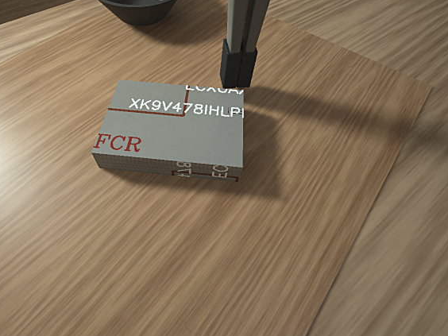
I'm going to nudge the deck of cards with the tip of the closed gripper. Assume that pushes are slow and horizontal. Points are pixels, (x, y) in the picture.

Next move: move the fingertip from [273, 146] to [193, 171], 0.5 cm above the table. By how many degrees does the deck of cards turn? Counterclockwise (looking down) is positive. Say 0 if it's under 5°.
-31
